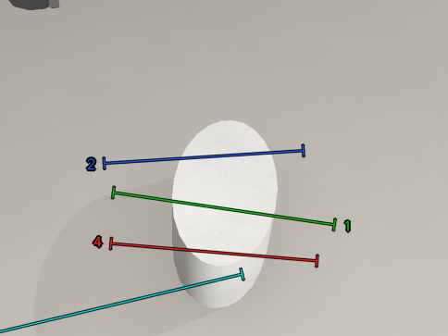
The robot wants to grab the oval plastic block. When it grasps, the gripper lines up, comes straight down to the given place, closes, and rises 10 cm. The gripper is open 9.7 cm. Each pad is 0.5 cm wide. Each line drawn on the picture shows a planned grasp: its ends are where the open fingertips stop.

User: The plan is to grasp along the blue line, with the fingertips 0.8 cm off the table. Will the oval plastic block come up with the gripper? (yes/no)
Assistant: no
